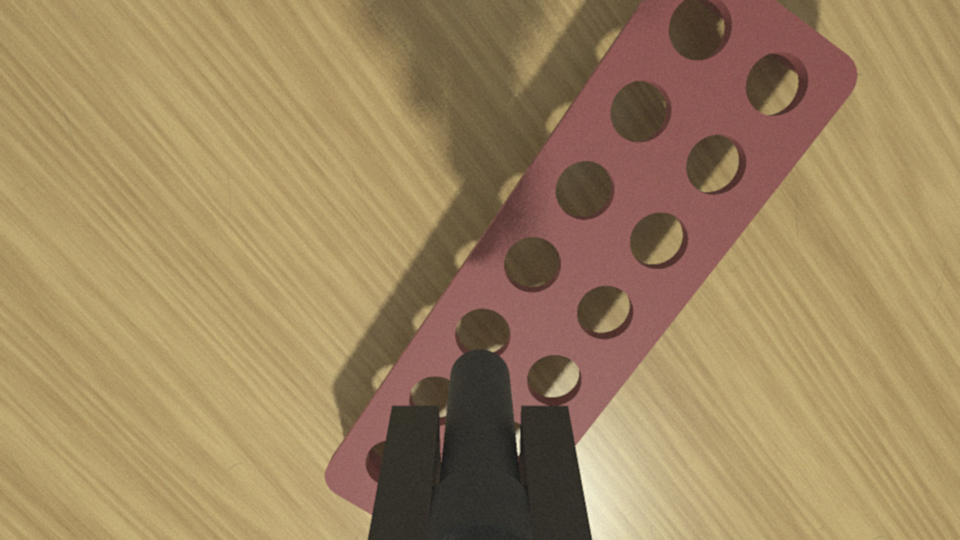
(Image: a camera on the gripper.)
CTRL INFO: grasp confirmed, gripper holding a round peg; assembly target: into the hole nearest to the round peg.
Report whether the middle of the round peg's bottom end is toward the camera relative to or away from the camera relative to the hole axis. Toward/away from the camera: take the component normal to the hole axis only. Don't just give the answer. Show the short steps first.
Tip at (479, 375), hole at (482, 335)
Gap along the axis ≈ 41.6 mm
Pushed straight in, it lands at (482, 327)
Its miss has a component of 7.2 px toward the camera
Scale that way ≈ 2.71 px/mm
Offset = 7.2 / 2.71 = 2.7 mm
Final answer: Toward
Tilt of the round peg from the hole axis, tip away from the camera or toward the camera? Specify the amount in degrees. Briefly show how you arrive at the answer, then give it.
If it were straight, the round peg would be seen about 23° from end-on
It's seen about 24° from end-on
Its tail end leans 24 - 23 = 1° away from the camera, so its tip points toward the camera
Final answer: Toward, 1°
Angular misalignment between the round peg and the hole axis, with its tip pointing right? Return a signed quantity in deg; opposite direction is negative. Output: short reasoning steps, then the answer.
Tip at (479, 375)
50 mm back along its center line: (479, 472)
If it were straight, that would be at (474, 467)
The difference has a component of 5.7 px right
At about 4.63 px/mm, that's 5.7 / 4.63 = 1.2 mm
Its tail end leans asin(1.2 / 50) = 1° that way, so its tip points left
Final answer: -1
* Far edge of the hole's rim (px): (481, 361)
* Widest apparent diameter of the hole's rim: 56 px
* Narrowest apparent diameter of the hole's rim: 52 px
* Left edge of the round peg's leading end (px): (453, 374)
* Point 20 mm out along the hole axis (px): (481, 356)
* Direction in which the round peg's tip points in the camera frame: [0.00, -0.27, 0.96]
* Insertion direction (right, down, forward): [0.02, -0.25, 0.97]
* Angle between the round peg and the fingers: 12°
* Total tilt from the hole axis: 2°
